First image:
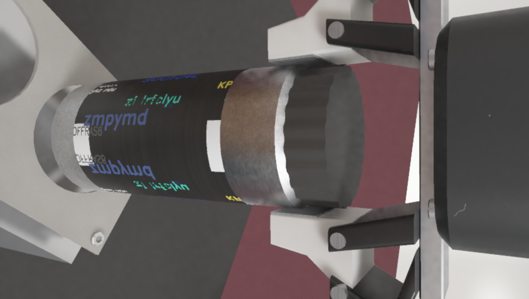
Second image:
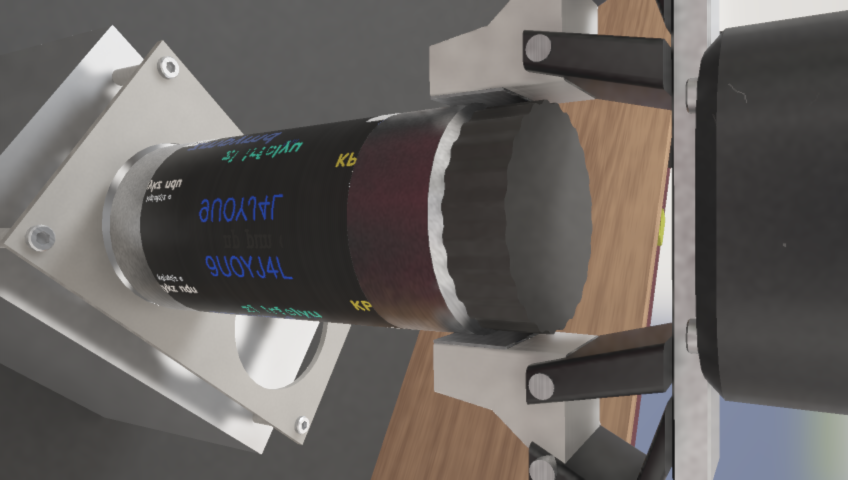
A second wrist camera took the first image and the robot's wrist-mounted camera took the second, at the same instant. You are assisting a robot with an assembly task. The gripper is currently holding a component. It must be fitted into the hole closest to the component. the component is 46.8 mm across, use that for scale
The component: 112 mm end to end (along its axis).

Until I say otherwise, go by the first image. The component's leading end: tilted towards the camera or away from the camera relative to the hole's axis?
towards
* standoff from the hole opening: 4.4 mm
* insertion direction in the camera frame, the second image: [-0.86, 0.00, 0.50]
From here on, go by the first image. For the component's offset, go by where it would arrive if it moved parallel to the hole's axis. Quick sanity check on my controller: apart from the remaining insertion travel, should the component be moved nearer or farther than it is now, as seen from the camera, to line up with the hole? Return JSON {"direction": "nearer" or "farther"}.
{"direction": "nearer"}
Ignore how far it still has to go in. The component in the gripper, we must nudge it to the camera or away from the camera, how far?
To the camera, 1.8 mm.
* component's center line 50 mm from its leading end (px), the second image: [313, 224]
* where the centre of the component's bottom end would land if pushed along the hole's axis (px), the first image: [91, 137]
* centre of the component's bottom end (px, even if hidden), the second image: [183, 227]
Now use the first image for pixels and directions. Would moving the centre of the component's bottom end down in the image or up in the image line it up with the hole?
down
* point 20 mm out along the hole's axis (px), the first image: [118, 138]
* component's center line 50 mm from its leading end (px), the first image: [188, 137]
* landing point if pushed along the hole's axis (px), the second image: [173, 227]
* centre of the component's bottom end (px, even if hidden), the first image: [97, 137]
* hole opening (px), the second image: [178, 225]
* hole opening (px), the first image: [87, 139]
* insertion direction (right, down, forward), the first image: [-0.86, 0.00, 0.50]
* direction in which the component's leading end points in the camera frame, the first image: [-0.89, -0.01, 0.46]
